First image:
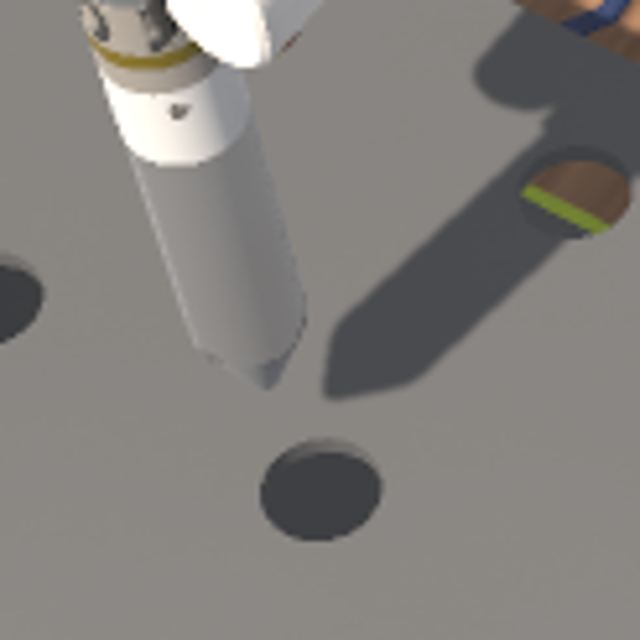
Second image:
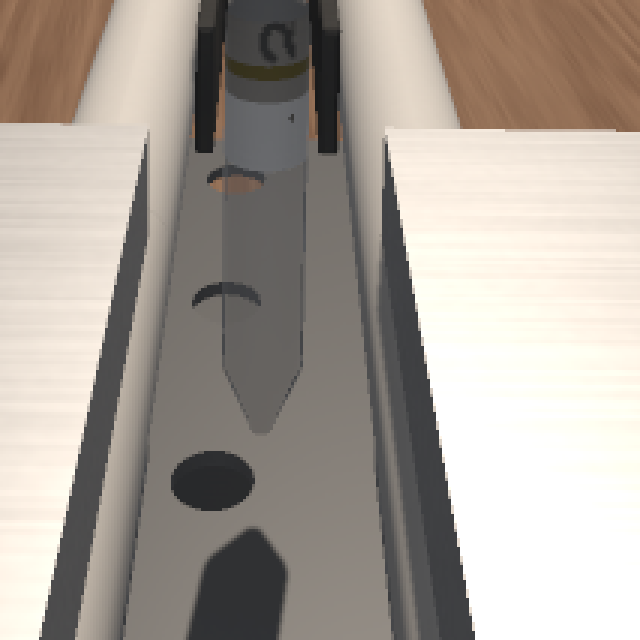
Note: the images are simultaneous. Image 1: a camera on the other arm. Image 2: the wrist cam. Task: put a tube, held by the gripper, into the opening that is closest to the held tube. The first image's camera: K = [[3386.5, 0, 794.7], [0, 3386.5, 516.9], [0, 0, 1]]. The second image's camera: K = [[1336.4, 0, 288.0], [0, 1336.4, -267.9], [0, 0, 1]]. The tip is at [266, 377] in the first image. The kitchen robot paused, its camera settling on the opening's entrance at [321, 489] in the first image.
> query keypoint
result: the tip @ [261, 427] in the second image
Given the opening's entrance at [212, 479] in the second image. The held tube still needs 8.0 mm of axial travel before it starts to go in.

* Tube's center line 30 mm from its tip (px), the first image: [188, 124]
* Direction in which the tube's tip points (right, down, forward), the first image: [0.04, 0.52, 0.85]
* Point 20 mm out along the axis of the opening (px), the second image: [213, 313]
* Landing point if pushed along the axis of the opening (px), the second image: [260, 494]
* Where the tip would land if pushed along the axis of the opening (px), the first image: [283, 437]
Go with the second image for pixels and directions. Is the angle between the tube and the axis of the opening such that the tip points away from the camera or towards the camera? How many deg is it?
Towards, 1.0 degrees
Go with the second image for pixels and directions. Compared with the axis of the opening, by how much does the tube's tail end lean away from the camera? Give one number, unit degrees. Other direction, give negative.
1.0
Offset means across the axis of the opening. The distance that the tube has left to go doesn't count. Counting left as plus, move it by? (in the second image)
5.2 mm
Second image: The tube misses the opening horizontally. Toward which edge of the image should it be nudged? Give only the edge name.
left
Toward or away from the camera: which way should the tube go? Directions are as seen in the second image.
Away from the camera
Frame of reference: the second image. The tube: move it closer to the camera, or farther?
Farther
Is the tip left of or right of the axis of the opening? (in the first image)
Left
